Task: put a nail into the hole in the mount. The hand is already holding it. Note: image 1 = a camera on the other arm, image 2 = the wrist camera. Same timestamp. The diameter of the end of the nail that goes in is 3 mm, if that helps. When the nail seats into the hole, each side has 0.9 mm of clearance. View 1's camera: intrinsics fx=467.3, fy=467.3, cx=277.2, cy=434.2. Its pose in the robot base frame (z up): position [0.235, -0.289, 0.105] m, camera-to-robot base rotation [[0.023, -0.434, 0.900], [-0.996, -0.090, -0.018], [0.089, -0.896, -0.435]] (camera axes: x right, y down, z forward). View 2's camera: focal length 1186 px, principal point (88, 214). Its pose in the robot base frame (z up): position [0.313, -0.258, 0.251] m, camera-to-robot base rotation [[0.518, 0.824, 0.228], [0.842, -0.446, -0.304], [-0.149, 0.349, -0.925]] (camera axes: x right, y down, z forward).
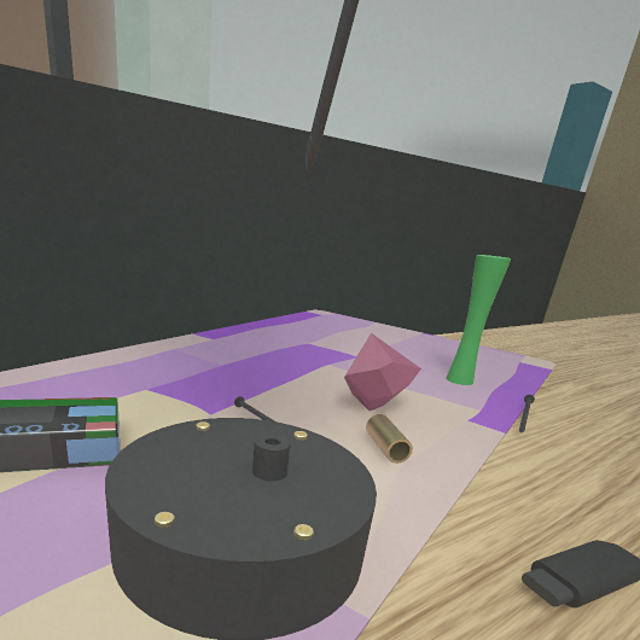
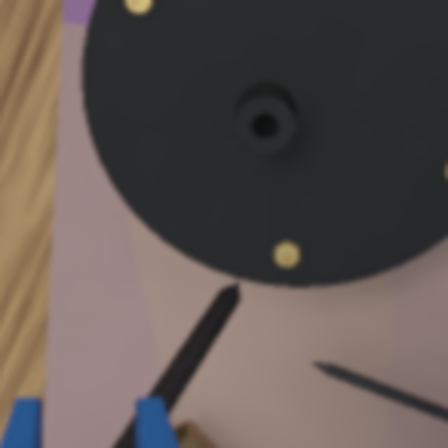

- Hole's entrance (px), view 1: (272, 440)
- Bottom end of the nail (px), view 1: (305, 175)
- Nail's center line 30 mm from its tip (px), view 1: (347, 16)
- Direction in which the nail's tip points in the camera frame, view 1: [-0.26, 0.81, 0.53]
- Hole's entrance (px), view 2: (265, 127)
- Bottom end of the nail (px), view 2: (237, 284)
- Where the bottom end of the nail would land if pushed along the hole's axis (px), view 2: (251, 123)
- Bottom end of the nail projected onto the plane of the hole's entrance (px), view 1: (278, 444)
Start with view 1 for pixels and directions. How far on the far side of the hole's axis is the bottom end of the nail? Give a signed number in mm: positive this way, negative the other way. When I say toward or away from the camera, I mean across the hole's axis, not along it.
-1.9
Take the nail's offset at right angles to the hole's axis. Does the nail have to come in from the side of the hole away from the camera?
No
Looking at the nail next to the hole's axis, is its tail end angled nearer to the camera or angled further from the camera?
Nearer
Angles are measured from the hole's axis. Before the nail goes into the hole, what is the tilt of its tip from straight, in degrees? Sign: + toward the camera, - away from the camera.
-6.8°
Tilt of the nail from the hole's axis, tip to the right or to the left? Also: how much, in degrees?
Left, 10.1 degrees
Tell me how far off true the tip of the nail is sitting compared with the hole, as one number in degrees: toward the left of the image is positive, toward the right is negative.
10.1°
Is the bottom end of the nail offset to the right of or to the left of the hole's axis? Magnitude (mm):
Right, 1.9 mm
